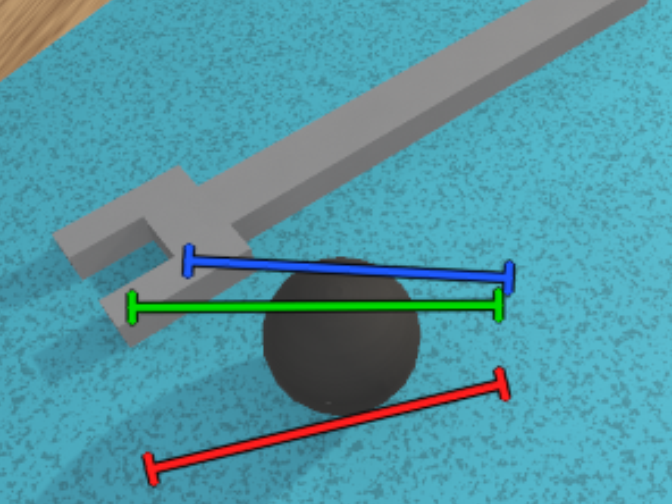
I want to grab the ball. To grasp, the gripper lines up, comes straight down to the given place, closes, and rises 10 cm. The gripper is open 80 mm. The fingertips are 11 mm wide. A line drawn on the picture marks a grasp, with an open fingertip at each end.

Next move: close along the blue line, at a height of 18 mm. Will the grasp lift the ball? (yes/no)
no
